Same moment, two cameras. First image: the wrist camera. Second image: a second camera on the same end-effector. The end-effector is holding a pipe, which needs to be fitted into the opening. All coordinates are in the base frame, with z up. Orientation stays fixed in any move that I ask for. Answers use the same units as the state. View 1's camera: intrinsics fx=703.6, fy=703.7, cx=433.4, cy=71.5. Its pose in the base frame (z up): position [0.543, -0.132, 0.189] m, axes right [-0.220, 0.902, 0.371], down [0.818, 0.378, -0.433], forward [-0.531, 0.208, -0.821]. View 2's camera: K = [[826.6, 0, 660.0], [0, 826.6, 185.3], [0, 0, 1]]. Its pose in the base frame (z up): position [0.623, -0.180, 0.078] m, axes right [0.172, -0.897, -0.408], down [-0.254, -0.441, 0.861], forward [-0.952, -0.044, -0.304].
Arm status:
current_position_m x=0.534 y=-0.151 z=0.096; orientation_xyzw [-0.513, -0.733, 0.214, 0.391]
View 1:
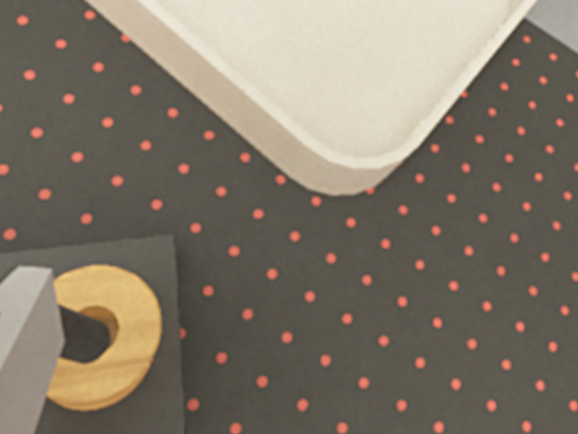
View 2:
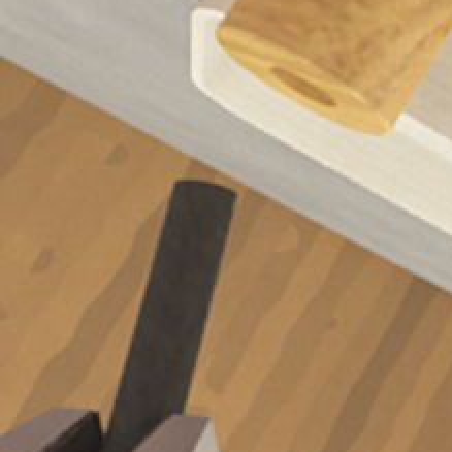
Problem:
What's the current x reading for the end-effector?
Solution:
0.534 m

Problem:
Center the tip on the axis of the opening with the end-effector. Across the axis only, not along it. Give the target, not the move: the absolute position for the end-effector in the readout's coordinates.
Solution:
x=0.531 y=-0.152 z=0.096

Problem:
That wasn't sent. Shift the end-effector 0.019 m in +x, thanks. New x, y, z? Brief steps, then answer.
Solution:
Now at x=0.534 y=-0.151 z=0.096
Move by x=0.019 y=0.000 z=0.000
x: 0.534 + 0.019 = 0.553
y: -0.151 + 0.000 = -0.151
z: 0.096 + 0.000 = 0.096
Answer: x=0.553 y=-0.151 z=0.096
